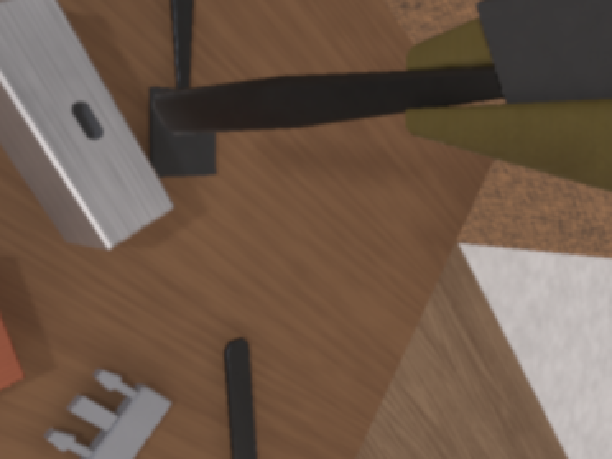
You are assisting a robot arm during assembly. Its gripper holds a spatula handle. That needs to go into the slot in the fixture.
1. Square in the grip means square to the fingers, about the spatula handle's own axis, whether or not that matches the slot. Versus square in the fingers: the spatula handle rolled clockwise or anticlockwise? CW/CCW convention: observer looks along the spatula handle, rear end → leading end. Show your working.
Across its leading end, its midline runs from (155, 101) to (168, 126)
Square in the fingers, that would run from (162, 100) to (161, 127)
So it's rolled about 31° anticlockwise
=> anticlockwise

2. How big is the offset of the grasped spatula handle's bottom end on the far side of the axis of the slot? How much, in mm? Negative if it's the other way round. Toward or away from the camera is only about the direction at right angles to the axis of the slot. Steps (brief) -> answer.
Leading end at (162, 114), slot at (87, 120)
Gap along the axis ≈ 59.4 mm
Pushed straight in, it lands at (74, 121)
Its miss has a component of 12.9 px nearer to the camera
Scale that way ≈ 3.11 px/mm
Offset = 12.9 / 3.11 = 4.1 mm
=> -4.1
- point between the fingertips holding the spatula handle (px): (412, 91)
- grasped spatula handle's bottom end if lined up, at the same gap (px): (175, 113)
